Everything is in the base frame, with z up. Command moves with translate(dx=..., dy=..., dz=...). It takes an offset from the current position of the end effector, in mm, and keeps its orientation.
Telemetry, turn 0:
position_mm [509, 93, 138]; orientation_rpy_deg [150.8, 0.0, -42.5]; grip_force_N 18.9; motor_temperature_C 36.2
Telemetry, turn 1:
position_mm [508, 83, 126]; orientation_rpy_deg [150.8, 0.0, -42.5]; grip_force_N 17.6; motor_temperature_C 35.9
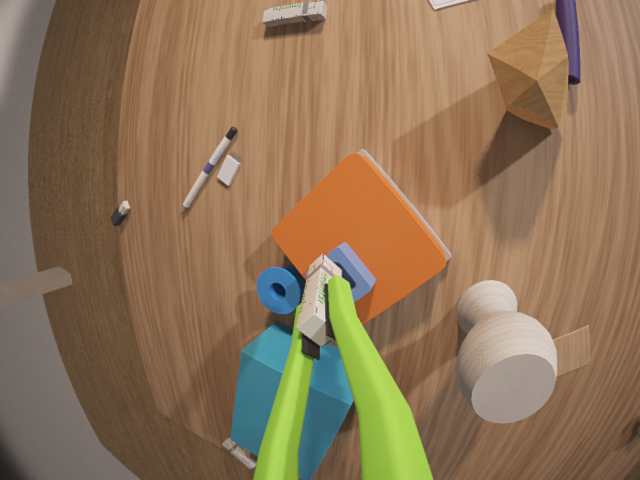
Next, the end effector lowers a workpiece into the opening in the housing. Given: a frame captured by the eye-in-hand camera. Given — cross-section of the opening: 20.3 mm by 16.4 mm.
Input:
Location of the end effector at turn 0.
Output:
[509, 93, 138]

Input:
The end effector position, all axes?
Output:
[508, 83, 126]

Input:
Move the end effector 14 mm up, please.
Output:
translate(dx=0, dy=0, dz=14)

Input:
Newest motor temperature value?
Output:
35.9 C

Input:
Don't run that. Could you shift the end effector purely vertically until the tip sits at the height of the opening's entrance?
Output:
translate(dx=0, dy=0, dz=-21)
